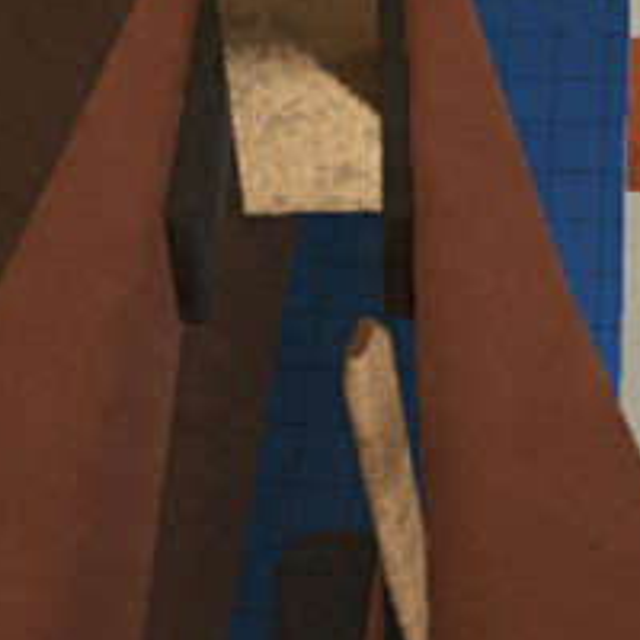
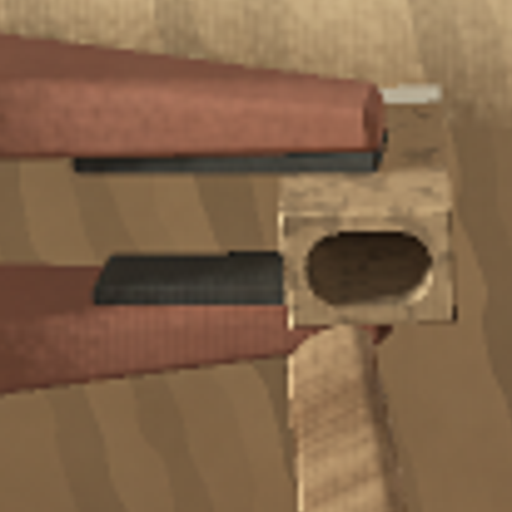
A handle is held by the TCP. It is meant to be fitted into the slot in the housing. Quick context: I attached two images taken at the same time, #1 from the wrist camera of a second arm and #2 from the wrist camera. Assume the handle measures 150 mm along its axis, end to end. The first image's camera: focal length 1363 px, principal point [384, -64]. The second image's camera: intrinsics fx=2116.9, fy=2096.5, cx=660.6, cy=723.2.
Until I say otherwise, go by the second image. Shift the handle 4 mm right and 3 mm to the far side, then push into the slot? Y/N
No. Swing the handle's tail end 3.4° left and 4.5° to the far side, pivoting on its leading end. Twist it 21.8° clockwise, as seen from its tail end. Then make that move, and slide it straight in.
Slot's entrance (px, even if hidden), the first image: [317, 142]
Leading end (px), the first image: [361, 337]
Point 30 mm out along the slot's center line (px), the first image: [332, 332]
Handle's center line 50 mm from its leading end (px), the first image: [402, 544]
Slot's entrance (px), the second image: [369, 269]
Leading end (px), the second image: [328, 341]
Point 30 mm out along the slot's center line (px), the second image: [369, 391]
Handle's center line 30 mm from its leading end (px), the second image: [345, 463]
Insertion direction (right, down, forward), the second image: [-0.12, -0.55, 0.83]
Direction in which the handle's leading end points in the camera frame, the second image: [-0.18, -0.48, 0.86]
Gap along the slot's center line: 26 mm
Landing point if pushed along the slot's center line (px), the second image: [331, 239]
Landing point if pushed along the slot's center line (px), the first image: [352, 169]

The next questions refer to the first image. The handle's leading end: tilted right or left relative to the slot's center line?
Left

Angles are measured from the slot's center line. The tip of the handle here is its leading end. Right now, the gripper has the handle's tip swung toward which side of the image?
Left

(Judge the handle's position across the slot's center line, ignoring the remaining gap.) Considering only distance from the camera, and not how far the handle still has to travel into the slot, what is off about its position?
It is too close to the camera

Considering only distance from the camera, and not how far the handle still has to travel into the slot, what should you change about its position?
Move it farther from the camera
